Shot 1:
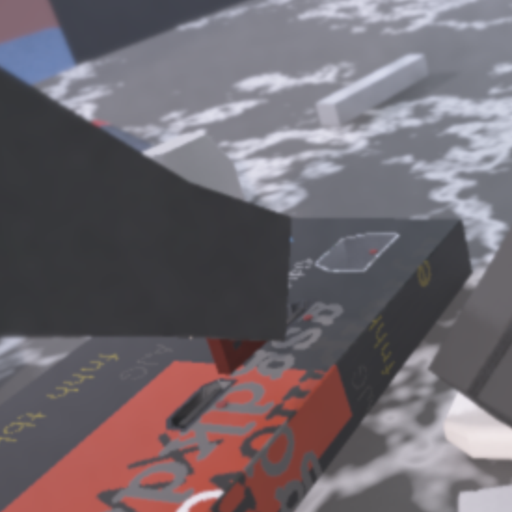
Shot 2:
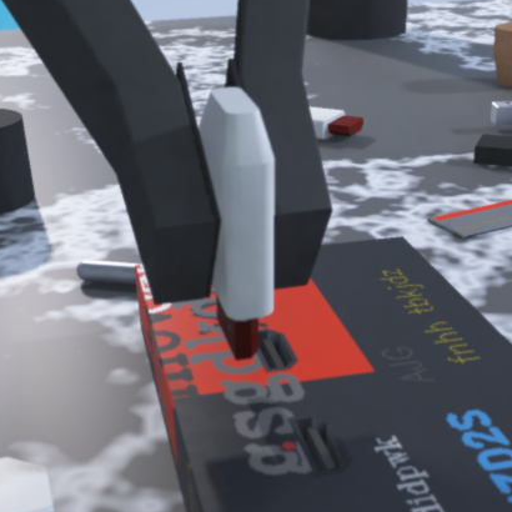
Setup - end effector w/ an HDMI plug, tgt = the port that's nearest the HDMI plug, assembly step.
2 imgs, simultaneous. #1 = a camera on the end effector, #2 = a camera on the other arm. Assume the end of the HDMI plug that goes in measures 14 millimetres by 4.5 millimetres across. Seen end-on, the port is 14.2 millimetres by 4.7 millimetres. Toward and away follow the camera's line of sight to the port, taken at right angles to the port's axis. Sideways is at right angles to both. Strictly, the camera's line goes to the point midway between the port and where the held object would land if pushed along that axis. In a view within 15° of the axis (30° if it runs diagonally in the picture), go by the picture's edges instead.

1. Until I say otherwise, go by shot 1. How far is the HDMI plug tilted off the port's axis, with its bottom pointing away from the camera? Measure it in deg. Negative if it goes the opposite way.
-2.5
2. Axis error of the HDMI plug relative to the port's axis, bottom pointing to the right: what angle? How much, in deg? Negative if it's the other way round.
-2.5
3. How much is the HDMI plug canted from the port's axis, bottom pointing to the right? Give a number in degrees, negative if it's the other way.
-2.5
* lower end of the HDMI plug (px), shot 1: [242, 355]
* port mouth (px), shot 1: [198, 403]
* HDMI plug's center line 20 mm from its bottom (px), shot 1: [210, 256]
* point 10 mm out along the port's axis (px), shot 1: [179, 359]
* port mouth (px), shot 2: [273, 348]
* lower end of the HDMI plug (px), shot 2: [238, 338]
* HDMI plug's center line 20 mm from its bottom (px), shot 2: [236, 229]
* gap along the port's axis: 7 mm
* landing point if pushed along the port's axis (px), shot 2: [240, 372]
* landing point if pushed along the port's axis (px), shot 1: [254, 384]
